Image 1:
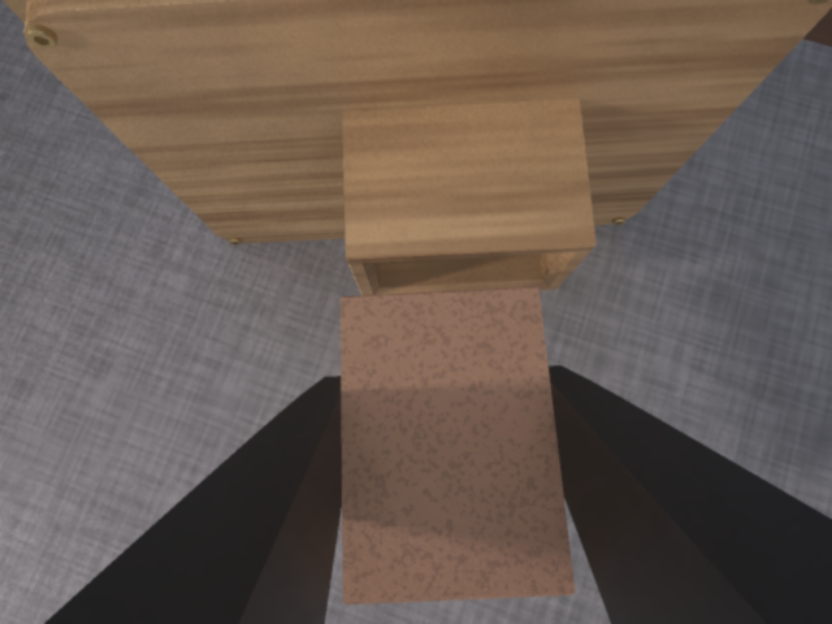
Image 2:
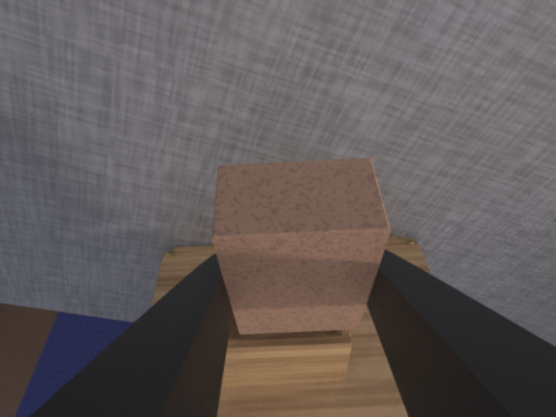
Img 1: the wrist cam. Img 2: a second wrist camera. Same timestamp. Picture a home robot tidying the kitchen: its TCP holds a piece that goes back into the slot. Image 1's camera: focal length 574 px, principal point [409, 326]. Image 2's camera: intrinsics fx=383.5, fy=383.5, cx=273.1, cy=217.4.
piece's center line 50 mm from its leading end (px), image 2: [297, 229]
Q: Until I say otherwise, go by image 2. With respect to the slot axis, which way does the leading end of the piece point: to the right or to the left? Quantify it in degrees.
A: 0°
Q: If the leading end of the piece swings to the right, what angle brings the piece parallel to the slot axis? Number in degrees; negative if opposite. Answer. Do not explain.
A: 0
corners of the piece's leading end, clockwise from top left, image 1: [343, 296], [535, 286], [518, 321], [356, 329]
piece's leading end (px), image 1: [438, 310]
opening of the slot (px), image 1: [464, 276]
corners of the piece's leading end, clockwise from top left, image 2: [242, 275], [346, 270], [356, 328], [241, 333]
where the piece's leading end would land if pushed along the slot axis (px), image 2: [296, 312]
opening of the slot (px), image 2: [278, 304]
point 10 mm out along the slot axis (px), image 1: [467, 312]
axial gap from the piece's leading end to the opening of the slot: 10.0 mm
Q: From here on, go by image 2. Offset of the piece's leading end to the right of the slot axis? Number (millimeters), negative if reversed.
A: 7.9
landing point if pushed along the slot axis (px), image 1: [436, 273]
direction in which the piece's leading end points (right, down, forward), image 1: [-0.04, -0.95, 0.31]
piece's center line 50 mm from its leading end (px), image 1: [450, 513]
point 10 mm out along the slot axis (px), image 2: [277, 291]
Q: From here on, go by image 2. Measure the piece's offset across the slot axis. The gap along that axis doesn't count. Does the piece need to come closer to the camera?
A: No.
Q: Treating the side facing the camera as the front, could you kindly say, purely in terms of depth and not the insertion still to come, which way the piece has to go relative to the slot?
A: Toward the back
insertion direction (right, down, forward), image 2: [0.05, 0.70, 0.71]
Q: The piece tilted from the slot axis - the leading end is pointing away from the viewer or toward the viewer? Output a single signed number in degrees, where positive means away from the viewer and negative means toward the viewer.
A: 6
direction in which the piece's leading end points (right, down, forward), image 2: [0.04, 0.62, 0.78]
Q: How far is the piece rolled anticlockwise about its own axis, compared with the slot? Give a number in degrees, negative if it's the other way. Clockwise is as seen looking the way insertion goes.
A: 0
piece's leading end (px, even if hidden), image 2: [296, 300]
